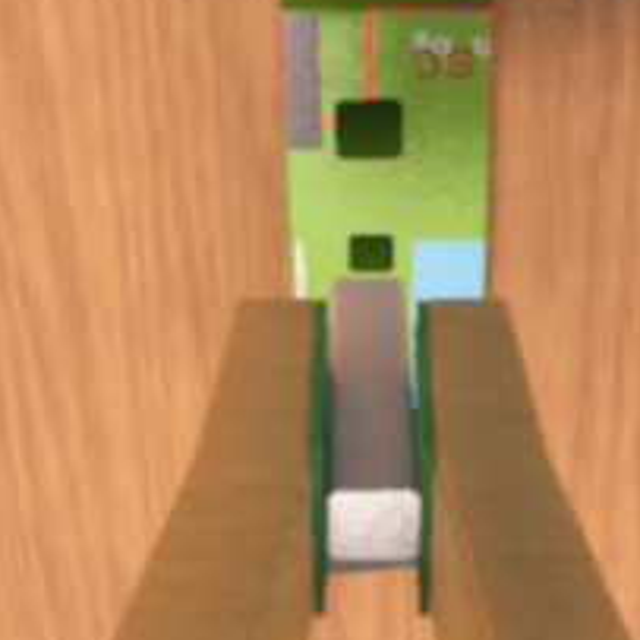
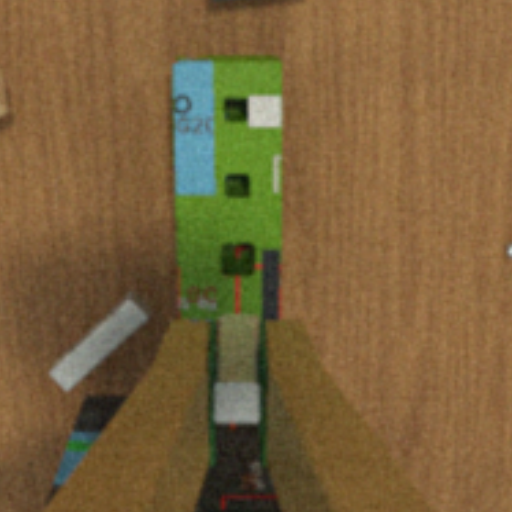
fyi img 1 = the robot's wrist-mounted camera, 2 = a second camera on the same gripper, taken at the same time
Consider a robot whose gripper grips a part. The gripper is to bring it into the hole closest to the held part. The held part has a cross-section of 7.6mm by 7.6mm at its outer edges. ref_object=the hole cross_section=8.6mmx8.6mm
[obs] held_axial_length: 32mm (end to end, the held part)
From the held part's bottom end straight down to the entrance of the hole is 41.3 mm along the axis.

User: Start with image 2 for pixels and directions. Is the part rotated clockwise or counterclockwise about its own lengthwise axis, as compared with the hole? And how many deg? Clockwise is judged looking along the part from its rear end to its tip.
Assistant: 1° clockwise

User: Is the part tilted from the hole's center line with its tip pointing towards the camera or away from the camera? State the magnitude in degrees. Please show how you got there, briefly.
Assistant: Tip at (239, 332)
30 mm back along its center line: (236, 397)
If it were straight, that would be at (239, 396)
The difference has a component of 1.2 px away from the camera
At about 5.24 px/mm, that's 1.2 / 5.24 = 0.2 mm
Its rear end leans asin(0.2 / 30) = 0° that way
So: 0°

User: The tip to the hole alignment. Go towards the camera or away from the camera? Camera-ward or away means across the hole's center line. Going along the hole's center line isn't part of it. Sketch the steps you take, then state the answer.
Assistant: Image 2: tip at (239, 332), hole at (238, 259)
Image 1: tip at (367, 308), hole at (369, 129)
Let g be the gap along the axis, d the offset away from image 2's camera, and s the offset to the right in image 2
s ≈ 0.4 mm
In image 2 it looks 14.6 mm out along the axis: 0.29 g + 0.96 d = 14.6
In image 1 it looks 18.0 mm out along the axis: 0.49 g - 0.87 d - 0.01 s = 18.0
Solving: g = 41.5 mm, d = 2.7 mm
So: towards

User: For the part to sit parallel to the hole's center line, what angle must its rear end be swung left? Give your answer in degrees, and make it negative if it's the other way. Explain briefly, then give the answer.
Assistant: Tip at (239, 332)
30 mm back along its center line: (236, 397)
If it were straight, that would be at (239, 396)
The difference has a component of 2.6 px left
At about 5.82 px/mm, that's 2.6 / 5.82 = 0.4 mm
Its rear end leans asin(0.4 / 30) = 1° that way, so its tip points right
So: -1
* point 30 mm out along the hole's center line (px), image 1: (370, 266)
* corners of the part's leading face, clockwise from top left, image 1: (329, 277), (405, 276), (404, 338), (330, 339)
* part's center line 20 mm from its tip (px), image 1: (371, 434)
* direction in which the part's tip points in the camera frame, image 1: [-0.02, -0.55, 0.84]
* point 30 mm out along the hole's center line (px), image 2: (237, 301)
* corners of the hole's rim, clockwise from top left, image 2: (220, 243), (255, 242), (255, 276), (220, 276)
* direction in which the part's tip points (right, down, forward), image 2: [0.02, -0.28, 0.96]
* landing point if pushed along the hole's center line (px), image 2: (239, 269)
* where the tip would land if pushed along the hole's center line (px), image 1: (366, 111)
